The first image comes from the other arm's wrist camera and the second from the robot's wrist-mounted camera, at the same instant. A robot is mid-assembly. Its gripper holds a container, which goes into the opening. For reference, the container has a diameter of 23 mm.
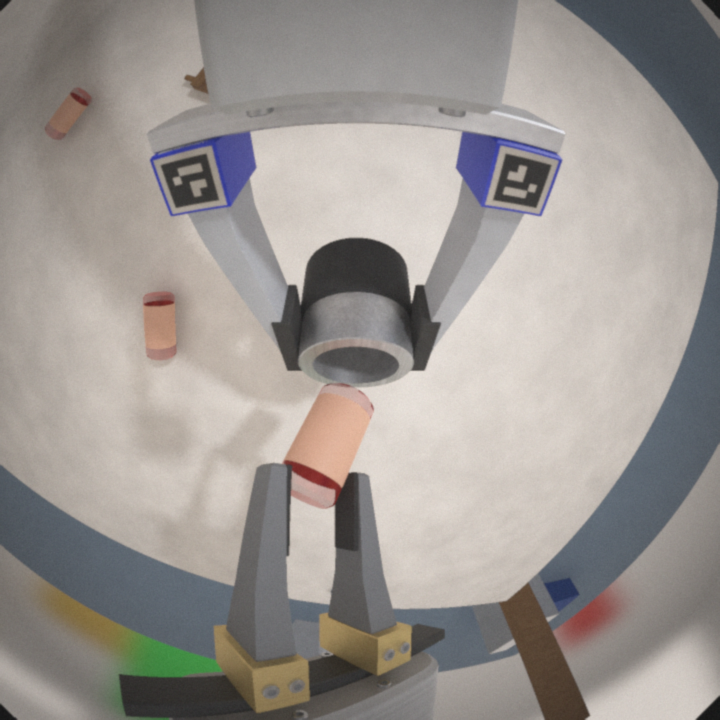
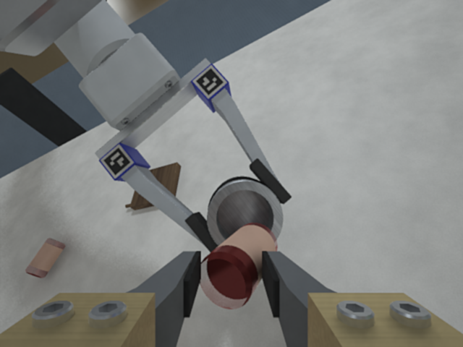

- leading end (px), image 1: (348, 397)
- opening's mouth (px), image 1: (355, 367)
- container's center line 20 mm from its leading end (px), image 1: (328, 439)
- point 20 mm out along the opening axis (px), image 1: (355, 418)
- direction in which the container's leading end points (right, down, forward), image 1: [0.36, -0.73, 0.58]
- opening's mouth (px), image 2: (245, 218)
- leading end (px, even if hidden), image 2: (257, 242)
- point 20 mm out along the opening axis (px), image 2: (247, 226)
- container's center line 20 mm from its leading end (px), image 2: (244, 257)
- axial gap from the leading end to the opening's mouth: 8 mm
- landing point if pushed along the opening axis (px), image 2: (255, 238)
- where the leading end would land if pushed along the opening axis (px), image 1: (349, 380)

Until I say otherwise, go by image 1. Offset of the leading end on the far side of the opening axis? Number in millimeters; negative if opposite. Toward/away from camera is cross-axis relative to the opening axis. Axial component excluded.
13

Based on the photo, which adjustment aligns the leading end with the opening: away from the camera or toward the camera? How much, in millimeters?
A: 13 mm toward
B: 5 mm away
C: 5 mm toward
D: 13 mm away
A

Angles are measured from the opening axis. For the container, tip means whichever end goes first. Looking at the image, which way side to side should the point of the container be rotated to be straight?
Left

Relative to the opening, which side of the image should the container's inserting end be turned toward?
Left

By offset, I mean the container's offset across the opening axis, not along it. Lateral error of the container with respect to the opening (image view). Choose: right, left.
Left

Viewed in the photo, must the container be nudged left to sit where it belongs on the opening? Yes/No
No

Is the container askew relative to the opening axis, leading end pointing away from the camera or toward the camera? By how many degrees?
11.2° away

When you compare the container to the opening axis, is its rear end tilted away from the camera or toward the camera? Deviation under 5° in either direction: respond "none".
toward

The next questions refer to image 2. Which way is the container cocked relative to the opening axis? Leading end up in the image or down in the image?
up
